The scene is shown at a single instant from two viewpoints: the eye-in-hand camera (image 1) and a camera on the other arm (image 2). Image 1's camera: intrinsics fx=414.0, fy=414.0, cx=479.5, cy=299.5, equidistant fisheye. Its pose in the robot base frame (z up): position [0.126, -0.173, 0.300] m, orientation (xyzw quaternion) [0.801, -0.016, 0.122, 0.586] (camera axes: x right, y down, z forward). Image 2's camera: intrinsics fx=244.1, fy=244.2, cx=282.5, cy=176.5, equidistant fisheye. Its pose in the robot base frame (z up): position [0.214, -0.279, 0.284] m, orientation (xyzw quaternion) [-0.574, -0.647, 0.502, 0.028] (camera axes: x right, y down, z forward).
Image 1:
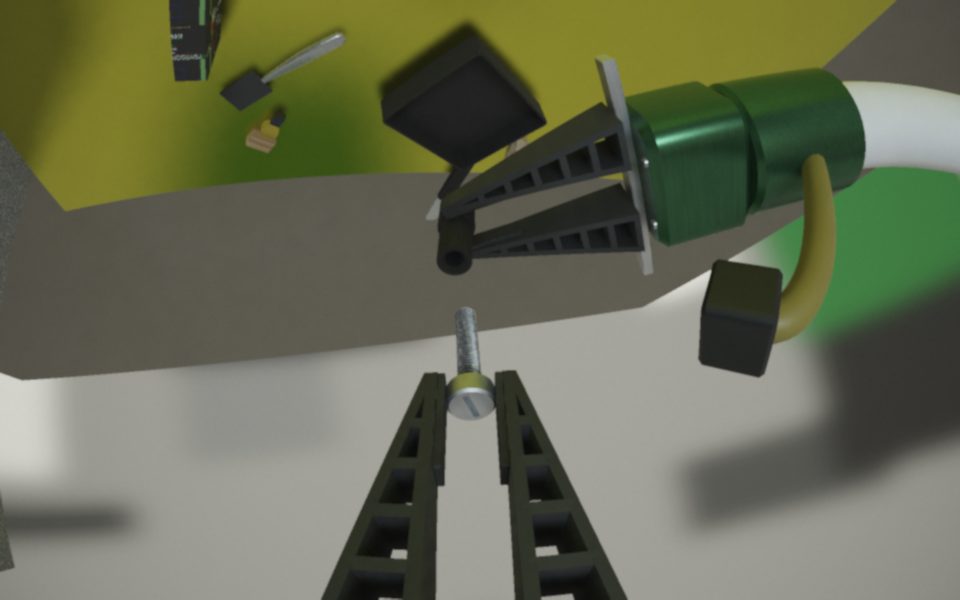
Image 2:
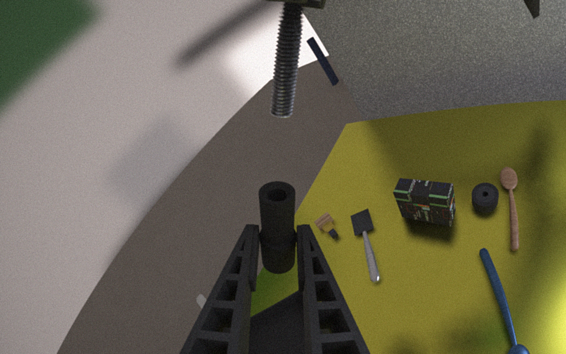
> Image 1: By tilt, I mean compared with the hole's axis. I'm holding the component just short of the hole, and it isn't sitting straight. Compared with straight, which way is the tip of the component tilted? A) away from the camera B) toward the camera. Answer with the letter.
A

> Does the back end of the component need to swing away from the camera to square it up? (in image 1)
Yes

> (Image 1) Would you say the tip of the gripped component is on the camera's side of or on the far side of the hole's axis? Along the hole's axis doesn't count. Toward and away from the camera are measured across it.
Camera's side

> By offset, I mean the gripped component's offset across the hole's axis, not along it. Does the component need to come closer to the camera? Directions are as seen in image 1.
No.

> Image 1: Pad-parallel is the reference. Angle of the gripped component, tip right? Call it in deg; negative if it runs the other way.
-2

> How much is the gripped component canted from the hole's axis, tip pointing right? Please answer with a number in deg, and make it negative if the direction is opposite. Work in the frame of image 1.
-2

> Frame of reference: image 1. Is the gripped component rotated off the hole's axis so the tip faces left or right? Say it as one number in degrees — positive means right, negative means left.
-2
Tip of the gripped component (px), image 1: (465, 314)
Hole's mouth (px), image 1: (454, 261)
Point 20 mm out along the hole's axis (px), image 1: (453, 289)
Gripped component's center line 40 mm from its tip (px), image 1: (470, 391)
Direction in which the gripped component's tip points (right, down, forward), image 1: [-0.06, -0.57, 0.82]
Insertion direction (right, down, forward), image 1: [-0.02, -0.67, 0.74]
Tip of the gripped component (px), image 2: (280, 113)
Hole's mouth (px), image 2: (277, 192)
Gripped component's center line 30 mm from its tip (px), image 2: (290, 26)
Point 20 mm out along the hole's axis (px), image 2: (276, 154)
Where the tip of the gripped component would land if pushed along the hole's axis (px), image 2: (281, 202)
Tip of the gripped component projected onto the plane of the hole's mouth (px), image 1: (466, 253)

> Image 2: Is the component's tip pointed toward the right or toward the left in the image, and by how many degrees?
Toward the left, 6°

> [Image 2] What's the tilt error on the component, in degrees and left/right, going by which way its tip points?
6° left

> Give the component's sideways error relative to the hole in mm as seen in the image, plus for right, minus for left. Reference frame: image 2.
+1.8 mm

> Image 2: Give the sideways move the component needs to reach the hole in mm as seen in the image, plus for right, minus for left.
-1.8 mm
